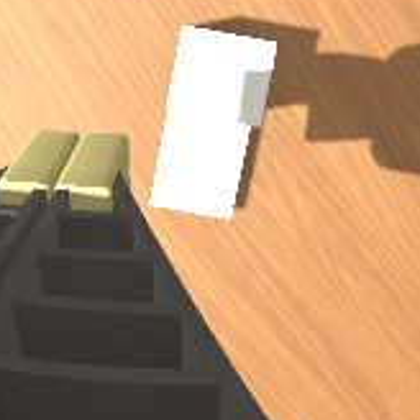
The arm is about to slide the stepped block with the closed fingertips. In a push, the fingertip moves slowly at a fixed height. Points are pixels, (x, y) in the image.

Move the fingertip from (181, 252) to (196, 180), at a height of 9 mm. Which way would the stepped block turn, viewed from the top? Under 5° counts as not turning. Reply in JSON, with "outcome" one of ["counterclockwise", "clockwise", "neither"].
{"outcome": "neither"}
